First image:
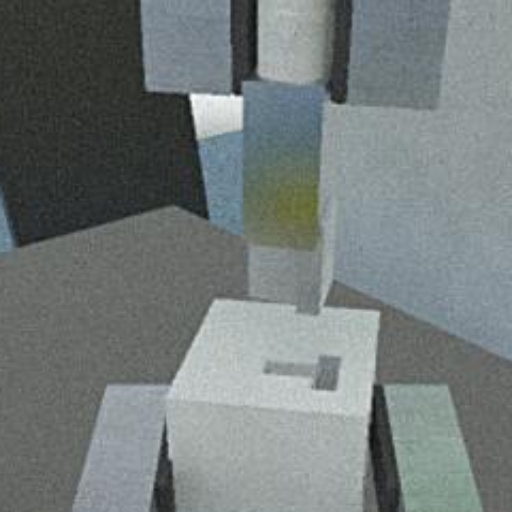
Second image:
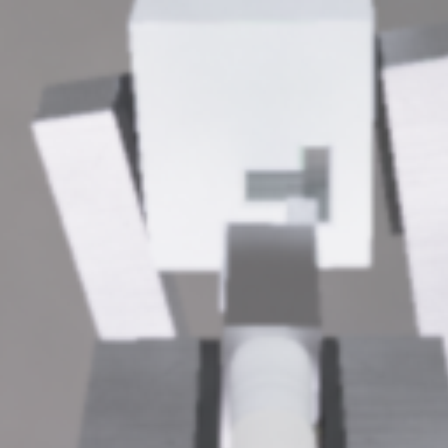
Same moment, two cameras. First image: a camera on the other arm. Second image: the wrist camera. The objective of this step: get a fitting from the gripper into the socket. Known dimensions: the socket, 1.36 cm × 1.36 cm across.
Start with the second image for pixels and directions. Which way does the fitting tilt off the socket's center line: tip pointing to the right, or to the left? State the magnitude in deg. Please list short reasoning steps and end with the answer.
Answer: Tip at [268, 235]
30 mm back along its center line: [269, 354]
If it were straight, that would be at [265, 347]
The difference has a component of 4.4 px to the right
At about 7.78 px/mm, that's 4.4 / 7.78 = 0.6 mm
Its tail end leans asin(0.6 / 30) = 1° that way, so its tip points to the left
=> 1 deg left
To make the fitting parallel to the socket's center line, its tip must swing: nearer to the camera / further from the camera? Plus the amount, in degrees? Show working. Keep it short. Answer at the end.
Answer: If it were straight, the fitting would be seen about 29° from end-on
It's seen about 31° from end-on
Its tail end leans 31 - 29 = 2° further from the camera, so its tip points nearer to the camera
=> 2 deg further
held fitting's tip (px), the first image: [288, 295]
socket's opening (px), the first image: [302, 367]
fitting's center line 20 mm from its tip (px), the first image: [292, 184]
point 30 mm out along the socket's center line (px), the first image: [307, 209]
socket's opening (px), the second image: [287, 187]
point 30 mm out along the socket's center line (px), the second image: [286, 286]
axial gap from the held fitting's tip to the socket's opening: 14.4 mm
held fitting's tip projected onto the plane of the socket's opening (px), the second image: [269, 191]
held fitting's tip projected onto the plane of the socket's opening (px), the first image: [287, 367]
